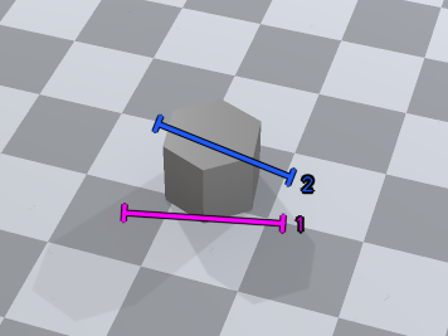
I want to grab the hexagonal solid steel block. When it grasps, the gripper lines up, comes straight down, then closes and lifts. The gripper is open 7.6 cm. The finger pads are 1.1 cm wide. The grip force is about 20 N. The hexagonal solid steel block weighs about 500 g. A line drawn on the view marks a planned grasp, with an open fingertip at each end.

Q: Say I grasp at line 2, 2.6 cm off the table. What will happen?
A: It's held firmly, and lifts cleanly.
